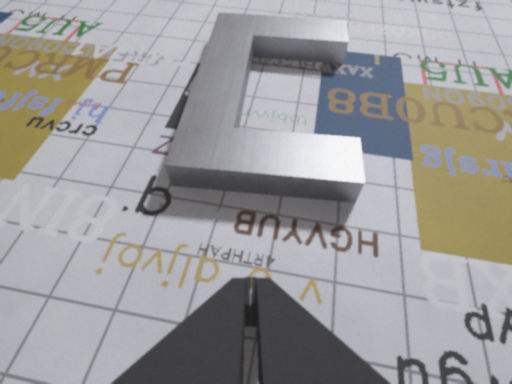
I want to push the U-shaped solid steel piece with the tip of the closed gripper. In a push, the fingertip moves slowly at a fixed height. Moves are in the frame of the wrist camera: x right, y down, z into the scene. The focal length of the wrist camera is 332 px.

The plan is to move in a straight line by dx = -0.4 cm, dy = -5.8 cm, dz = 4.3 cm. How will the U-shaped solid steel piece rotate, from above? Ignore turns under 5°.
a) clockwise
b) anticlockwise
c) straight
c

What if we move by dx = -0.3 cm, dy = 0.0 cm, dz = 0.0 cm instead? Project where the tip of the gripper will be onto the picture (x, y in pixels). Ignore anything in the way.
(242, 285)
